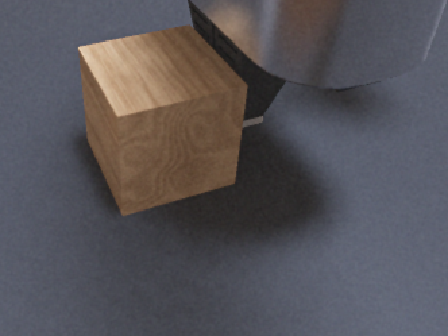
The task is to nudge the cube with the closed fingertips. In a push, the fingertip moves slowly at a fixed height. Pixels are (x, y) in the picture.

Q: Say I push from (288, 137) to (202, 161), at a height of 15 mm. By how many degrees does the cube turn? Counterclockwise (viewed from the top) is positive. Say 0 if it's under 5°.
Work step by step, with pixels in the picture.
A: In the picture, it goes mostly left.
The center of mass is at (157, 116). Projected to the push's height, it's at (157, 133).
The push's line passes below the center of mass.
Pushing left, below the center of mass, turns it clockwise.
Answer: -16
